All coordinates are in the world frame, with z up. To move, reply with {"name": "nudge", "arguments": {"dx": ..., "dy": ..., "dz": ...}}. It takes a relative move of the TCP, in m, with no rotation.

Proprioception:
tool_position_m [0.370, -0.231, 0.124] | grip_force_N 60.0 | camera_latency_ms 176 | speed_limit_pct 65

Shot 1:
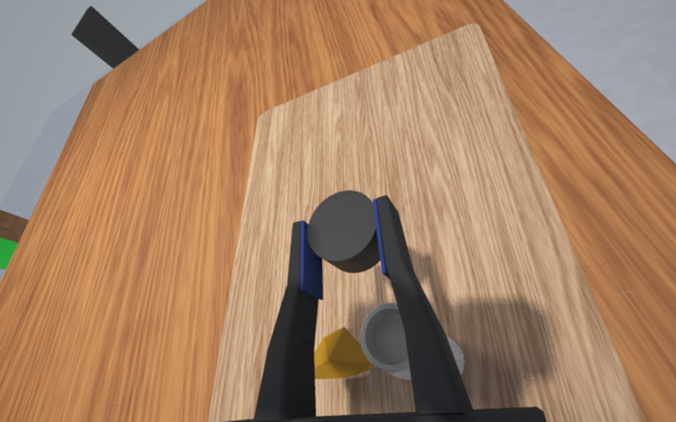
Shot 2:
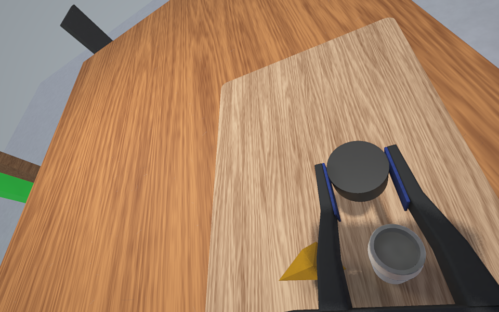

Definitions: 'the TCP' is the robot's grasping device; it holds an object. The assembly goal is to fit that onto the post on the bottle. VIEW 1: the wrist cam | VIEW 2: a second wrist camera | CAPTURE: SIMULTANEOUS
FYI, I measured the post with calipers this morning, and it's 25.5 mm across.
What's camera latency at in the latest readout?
176 ms

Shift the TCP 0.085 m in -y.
{"name": "nudge", "arguments": {"dx": 0.000, "dy": -0.085, "dz": 0.000}}
